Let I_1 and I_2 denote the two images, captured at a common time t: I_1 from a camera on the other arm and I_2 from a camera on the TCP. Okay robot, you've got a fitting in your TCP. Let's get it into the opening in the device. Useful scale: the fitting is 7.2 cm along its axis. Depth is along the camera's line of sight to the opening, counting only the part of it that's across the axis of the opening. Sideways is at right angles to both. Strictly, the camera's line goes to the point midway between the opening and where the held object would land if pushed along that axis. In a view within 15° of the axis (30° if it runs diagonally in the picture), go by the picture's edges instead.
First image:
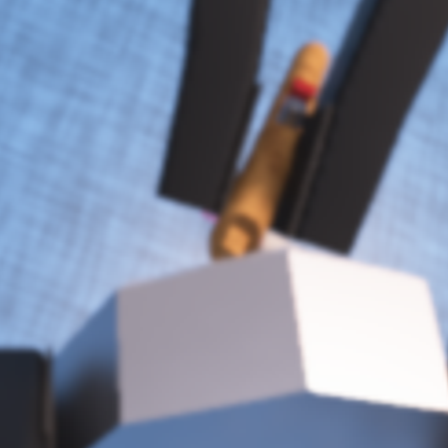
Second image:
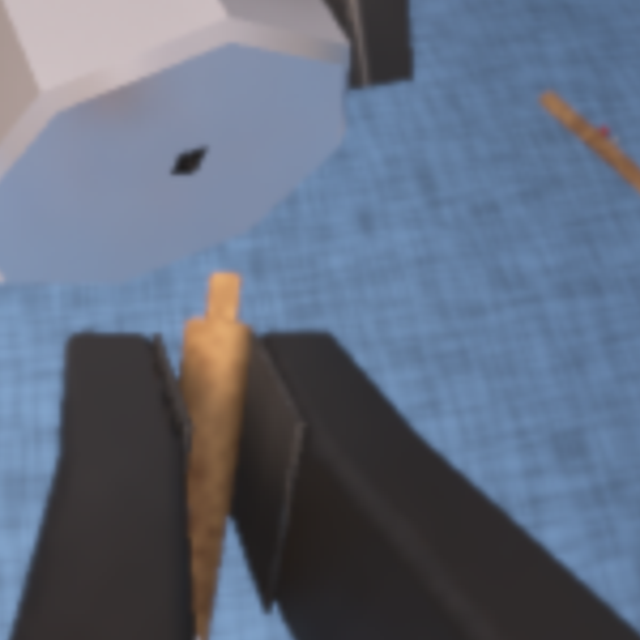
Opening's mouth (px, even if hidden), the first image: (238, 335)
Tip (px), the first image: (225, 261)
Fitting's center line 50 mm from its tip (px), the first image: (291, 106)
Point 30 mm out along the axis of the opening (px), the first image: (213, 131)
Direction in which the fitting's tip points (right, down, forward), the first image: [-0.37, 0.42, -0.83]
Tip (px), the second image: (225, 276)
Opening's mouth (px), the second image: (188, 162)
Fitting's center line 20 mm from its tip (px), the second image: (198, 483)
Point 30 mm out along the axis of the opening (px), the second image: (313, 433)
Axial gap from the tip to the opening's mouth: 12 mm
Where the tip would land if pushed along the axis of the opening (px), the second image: (180, 178)
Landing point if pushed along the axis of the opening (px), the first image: (235, 347)
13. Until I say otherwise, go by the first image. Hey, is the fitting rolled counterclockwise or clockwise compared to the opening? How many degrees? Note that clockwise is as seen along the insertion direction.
Unclear from this view: somewhere between 12° clockwise and 20° counterclockwise. A closer look or another angle would help.
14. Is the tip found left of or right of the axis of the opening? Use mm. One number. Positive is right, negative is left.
-1
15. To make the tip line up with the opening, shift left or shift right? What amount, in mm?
Right, 1 mm
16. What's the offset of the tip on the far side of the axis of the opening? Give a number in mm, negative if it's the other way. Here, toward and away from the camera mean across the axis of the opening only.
+3
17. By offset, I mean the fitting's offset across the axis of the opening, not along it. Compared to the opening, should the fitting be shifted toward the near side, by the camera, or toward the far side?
Toward the near side, 3 mm.
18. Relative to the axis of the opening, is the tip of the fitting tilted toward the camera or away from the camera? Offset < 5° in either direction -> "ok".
Toward
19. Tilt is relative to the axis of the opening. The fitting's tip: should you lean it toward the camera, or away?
away
